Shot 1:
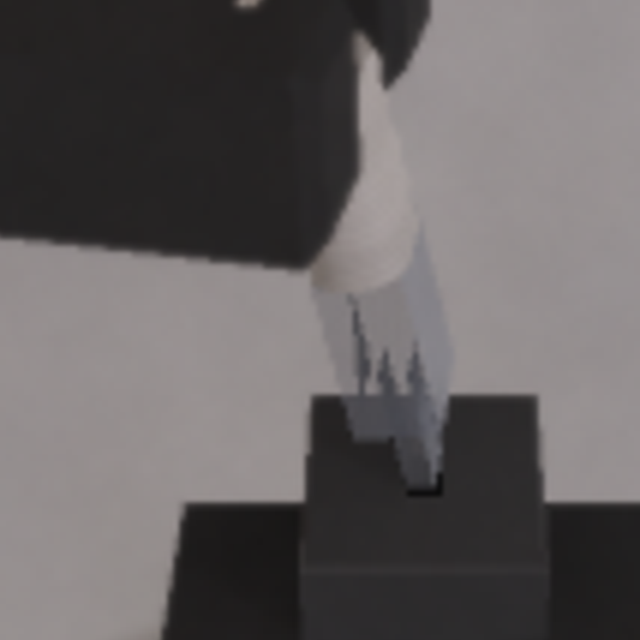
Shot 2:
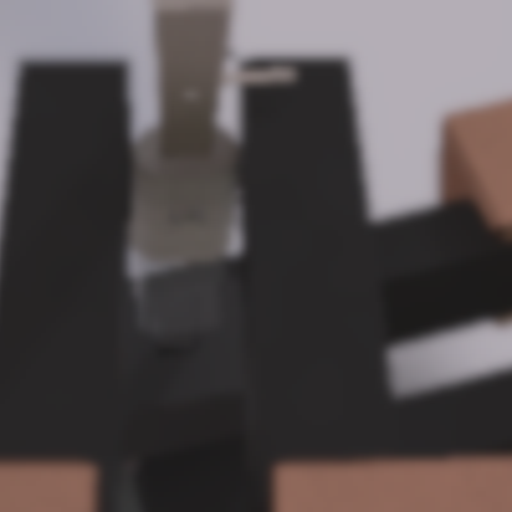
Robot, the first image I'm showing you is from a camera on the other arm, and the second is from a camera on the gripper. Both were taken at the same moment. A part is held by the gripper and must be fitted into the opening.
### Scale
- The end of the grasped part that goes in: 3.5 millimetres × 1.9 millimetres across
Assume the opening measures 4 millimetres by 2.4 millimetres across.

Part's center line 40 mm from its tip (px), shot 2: (189, 67)

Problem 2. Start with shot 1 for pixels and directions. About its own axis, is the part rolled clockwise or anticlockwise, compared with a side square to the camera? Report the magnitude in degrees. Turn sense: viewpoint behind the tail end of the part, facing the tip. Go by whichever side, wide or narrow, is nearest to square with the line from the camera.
Can't tell exactly from this view: somewhere between 32 deg clockwise and 6 deg anticlockwise. I'd look again from closer, or from another side.
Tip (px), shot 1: (424, 470)

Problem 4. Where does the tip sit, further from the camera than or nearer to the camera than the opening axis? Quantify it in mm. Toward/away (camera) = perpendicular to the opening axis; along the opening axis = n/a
Further, 0.1 mm

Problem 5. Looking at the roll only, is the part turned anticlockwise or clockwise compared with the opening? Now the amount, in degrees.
Can't tell exactly from this view: somewhere between 21 deg clockwise and 12 deg anticlockwise. I'd look again from closer, or from another side.
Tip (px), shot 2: (175, 340)
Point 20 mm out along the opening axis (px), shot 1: (422, 216)

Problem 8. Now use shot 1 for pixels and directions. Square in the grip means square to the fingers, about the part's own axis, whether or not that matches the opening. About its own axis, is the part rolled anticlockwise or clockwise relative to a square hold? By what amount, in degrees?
Can't tell exactly from this view: somewhere between 23 deg clockwise and 10 deg anticlockwise. I'd look again from closer, or from another side.
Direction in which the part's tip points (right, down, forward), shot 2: [0.03, 0.69, 0.72]
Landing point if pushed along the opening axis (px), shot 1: (425, 474)
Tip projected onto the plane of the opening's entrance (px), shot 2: (175, 342)
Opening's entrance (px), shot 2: (176, 342)
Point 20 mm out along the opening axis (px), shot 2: (175, 190)
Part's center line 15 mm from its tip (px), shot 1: (374, 283)
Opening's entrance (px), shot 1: (424, 475)

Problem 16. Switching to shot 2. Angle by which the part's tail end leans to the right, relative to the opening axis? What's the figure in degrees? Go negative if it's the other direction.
2

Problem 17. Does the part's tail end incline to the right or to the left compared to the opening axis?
Right
